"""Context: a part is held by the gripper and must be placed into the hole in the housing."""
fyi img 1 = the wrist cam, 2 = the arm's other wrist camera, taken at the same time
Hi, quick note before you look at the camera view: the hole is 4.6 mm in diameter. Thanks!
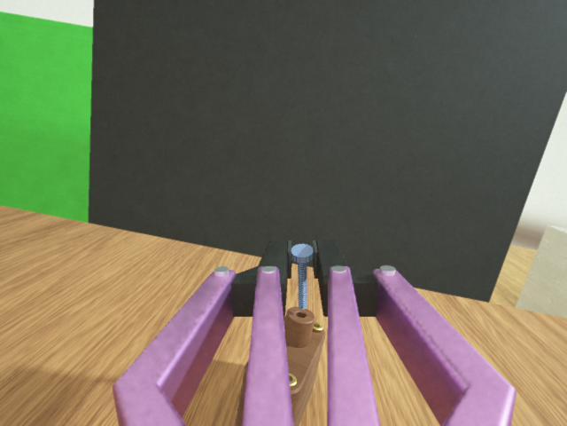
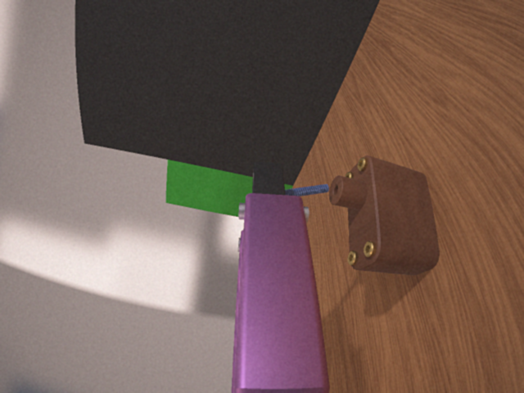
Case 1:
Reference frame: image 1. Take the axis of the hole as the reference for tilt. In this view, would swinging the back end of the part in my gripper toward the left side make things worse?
Yes
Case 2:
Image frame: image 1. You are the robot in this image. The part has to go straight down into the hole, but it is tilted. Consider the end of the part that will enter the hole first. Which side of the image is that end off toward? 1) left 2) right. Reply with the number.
2
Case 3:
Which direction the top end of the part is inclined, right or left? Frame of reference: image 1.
It is inclined to the left.
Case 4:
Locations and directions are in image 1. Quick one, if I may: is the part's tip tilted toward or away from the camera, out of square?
Away
